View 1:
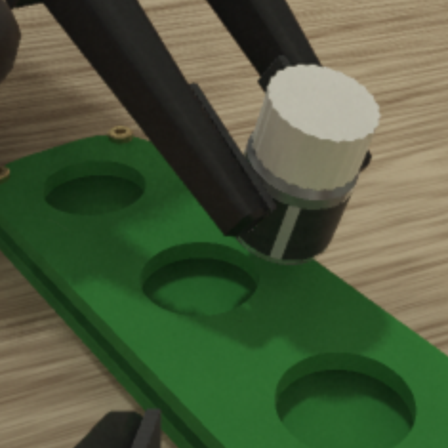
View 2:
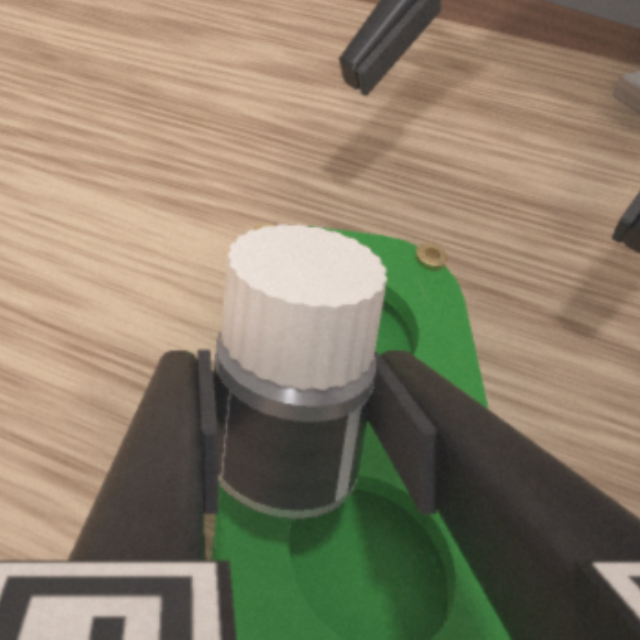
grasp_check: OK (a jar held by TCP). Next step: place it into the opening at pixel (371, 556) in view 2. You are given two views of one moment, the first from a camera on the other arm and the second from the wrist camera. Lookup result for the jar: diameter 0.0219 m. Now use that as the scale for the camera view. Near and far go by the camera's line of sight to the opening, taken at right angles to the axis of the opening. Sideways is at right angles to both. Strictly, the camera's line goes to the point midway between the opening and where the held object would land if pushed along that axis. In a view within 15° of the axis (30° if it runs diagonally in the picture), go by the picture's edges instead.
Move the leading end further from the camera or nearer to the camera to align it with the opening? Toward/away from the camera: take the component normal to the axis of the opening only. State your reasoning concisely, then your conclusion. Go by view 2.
View 2: leading end at (280,466), opening at (371,556)
View 1: leading end at (276,228), opening at (199,276)
Let g be the gap along the axis, d the offset away from view 2's camera, and s the offset to the right in view 2
s ≈ -15.9 mm
In view 2 it looks 3.6 mm out along the axis: 0.46 g + 0.88 d + 0.11 s = 3.6
In view 1 it looks 9.4 mm out along the axis: 0.79 g - 0.59 d - 0.17 s = 9.4
Solving: g = 9.4 mm, d = 1.2 mm
=> nearer

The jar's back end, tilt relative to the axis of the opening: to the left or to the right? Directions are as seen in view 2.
left

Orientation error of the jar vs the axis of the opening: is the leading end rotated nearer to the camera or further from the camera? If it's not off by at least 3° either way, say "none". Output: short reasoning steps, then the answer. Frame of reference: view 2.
If it were straight, the jar would be seen about 30° from end-on
It's seen about 47° from end-on
Its back end leans 47 - 30 = 17° further from the camera, so its leading end points nearer to the camera
=> nearer

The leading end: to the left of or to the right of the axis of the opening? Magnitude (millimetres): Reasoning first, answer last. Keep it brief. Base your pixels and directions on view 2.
Leading end at (280,466), opening at (371,556)
Gap along the axis ≈ 9.3 mm
Pushed straight in, it lands at (272,498)
Its miss has a component of 113.0 px to the left
Scale that way ≈ 7.12 px/mm
Offset = 113.0 / 7.12 = 15.9 mm
=> left, 15.9 mm
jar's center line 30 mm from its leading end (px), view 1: (318,118)
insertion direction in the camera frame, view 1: [-0.03, 0.88, 0.47]
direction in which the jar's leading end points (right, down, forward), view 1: [-0.24, 0.74, 0.63]
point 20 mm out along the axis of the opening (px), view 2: (401,486)
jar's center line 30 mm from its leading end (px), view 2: (303,288)
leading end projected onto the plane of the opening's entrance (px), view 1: (275,265)
